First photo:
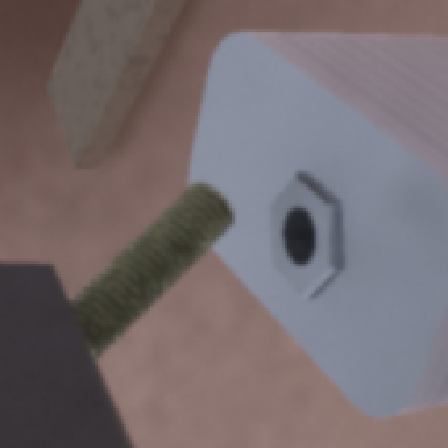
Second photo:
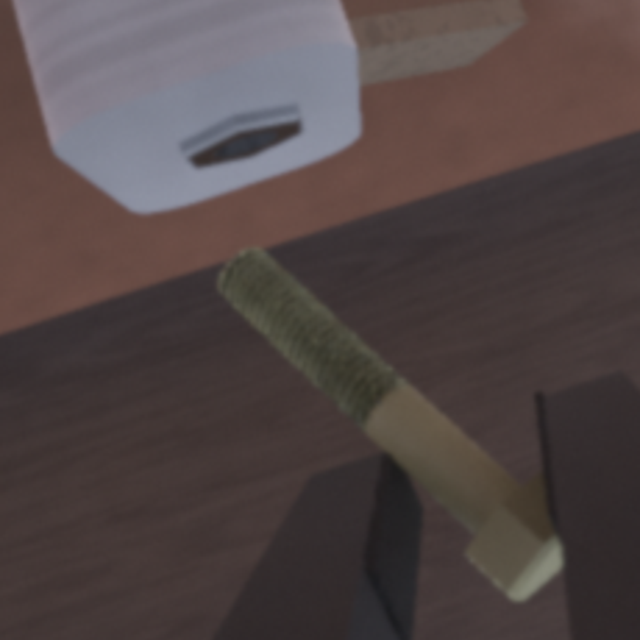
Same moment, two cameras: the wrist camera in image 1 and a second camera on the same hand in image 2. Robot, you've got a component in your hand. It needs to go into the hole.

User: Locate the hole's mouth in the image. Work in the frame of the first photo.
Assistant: (299, 236)
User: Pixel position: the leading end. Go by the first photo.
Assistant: (213, 204)
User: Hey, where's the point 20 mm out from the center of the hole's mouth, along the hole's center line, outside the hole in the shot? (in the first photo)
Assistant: (132, 250)
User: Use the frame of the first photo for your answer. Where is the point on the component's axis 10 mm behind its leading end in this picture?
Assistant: (149, 267)
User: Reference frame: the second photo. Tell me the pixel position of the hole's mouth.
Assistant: (245, 145)
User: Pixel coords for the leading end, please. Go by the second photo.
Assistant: (240, 270)
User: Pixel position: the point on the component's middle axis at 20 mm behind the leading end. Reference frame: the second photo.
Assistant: (382, 404)
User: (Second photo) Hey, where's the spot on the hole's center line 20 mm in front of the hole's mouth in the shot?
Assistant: (310, 341)
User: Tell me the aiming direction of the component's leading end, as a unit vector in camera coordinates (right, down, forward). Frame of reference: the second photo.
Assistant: [-0.71, -0.59, 0.38]
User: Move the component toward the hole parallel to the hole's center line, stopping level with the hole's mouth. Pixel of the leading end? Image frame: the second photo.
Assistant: (205, 160)
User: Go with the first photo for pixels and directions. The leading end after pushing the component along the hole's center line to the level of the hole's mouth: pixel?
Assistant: (304, 197)
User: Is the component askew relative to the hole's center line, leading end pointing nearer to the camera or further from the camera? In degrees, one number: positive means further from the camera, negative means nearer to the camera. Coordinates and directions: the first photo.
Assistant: 6.0
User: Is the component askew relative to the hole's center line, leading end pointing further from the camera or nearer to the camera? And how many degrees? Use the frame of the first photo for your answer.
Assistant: further, 6.0 deg
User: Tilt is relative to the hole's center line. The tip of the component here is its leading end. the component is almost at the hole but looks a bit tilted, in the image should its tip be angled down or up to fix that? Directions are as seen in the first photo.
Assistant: its tip should be angled down.
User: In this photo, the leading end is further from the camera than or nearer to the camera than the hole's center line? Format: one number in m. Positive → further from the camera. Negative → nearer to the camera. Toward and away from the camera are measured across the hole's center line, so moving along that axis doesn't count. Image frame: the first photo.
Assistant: -0.0016
